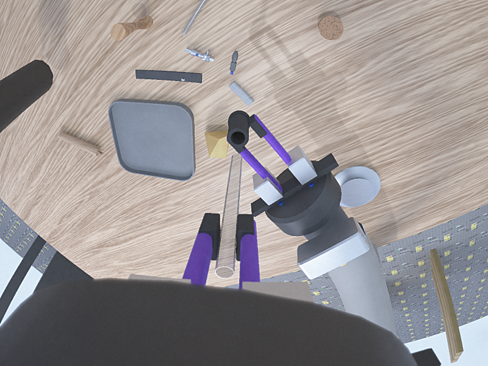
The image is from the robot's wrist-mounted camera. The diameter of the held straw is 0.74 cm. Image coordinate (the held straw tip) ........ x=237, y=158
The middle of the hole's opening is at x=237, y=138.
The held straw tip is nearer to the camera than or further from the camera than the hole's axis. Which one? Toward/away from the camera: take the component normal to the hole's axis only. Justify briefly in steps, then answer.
Tip at x=237, y=158, hole at x=237, y=138
Gap along the axis ≈ 22.6 mm
Pushed straight in, it lands at x=238, y=143
Its miss has a component of 5.5 px further from the camera
Scale that way ≈ 1.25 px/mm
Offset = 5.5 / 1.25 = 4.4 mm
=> Further
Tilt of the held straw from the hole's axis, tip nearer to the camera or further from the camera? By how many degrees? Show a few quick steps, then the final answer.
Tip at x=237, y=158
50 mm back along its center line: x=231, y=203
If it were straight, that would be at x=233, y=205
The difference has a component of 1.4 px nearer to the camera
At about 1.59 px/mm, that's 1.4 / 1.59 = 0.9 mm
Its tail end leans asin(0.9 / 50) = 1° that way, so its tip points further from the camera
=> Further, 1°
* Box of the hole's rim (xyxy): [230, 131, 245, 144]
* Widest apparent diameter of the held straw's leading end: 11 px
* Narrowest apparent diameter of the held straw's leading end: 10 px
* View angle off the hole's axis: 24°
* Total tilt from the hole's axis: 1°
